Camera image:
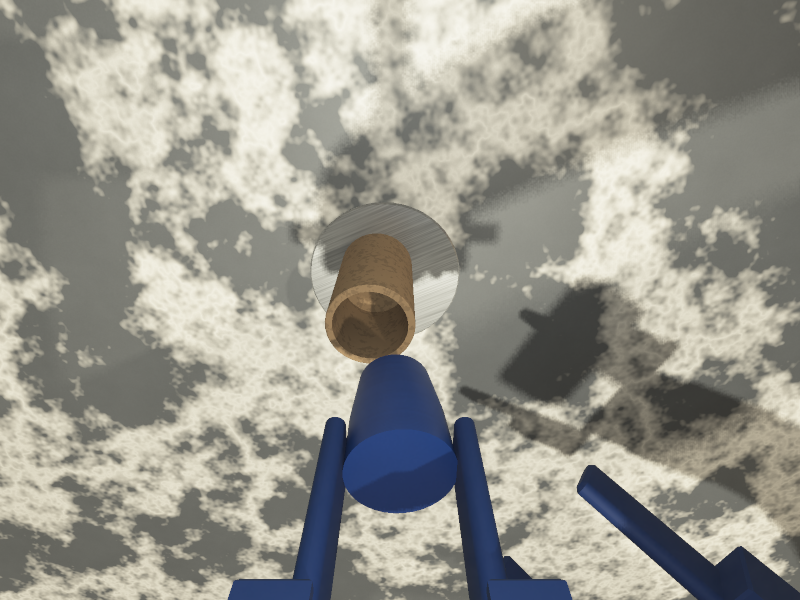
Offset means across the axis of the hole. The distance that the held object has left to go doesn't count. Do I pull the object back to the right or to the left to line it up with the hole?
left

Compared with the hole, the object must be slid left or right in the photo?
Left

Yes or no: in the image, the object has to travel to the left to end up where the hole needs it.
Yes

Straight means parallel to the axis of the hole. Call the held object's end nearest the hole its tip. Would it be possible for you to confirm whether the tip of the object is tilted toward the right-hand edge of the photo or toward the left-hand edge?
It is tilted toward the left-hand edge.

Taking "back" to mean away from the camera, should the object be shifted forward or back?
forward

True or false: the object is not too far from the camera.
False

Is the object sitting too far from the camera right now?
Yes
